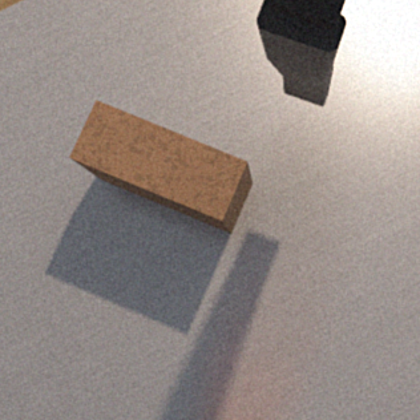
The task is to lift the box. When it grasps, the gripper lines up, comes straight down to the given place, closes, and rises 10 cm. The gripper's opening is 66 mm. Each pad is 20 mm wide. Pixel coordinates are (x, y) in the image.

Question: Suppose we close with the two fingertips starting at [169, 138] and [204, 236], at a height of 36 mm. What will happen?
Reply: A finger hits the box on the way in.
